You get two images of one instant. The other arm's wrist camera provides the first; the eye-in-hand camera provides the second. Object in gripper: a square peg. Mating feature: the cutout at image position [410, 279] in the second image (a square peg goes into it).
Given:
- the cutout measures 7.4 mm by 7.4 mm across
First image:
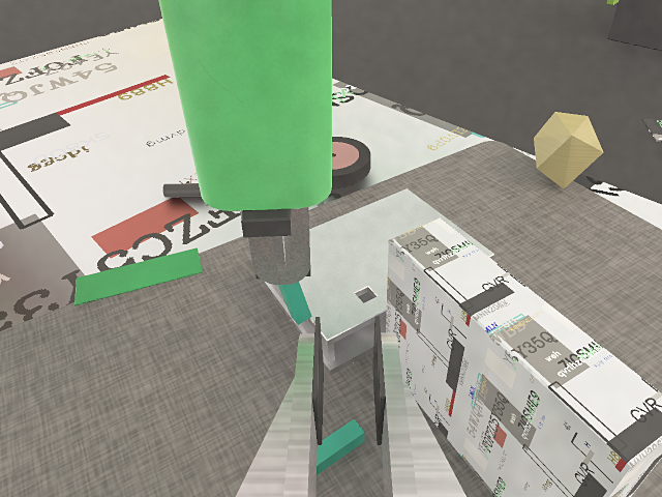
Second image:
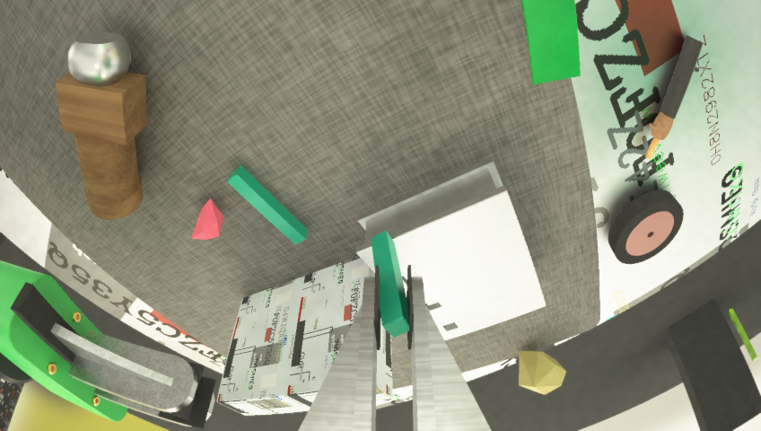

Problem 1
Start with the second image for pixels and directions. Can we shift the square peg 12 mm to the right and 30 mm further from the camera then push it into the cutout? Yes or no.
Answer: No. Tilt the square peg's back end 6° to the left and 11° further from the camera, pivoting on its tip. Then make that move, and push it straight in.
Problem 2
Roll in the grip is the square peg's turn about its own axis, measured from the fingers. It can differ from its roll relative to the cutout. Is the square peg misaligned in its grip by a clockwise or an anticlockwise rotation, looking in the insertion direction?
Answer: Anticlockwise
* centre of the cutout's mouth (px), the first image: x=365, y=294
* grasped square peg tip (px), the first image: x=301, y=317
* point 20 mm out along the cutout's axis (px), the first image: x=365, y=262
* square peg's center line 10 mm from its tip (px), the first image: x=295, y=300
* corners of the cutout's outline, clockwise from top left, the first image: x=354, y=292, x=368, y=286, x=377, y=295, x=363, y=302
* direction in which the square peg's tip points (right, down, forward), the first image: [0.24, 0.78, 0.57]
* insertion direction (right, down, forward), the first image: [0.05, 0.75, 0.65]
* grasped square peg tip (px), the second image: x=382, y=239
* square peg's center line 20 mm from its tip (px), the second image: x=387, y=270
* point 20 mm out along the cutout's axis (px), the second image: x=413, y=313
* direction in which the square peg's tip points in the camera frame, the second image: [-0.09, -0.50, 0.86]
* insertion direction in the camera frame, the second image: [-0.01, -0.66, 0.75]
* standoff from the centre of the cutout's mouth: 2 mm
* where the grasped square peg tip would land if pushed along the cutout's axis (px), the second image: x=382, y=235
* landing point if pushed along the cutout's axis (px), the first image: x=302, y=320
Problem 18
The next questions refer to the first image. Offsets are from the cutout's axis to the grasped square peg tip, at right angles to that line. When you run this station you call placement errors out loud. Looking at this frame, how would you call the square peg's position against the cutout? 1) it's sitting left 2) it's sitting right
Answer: 1
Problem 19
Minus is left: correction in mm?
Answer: 30 mm
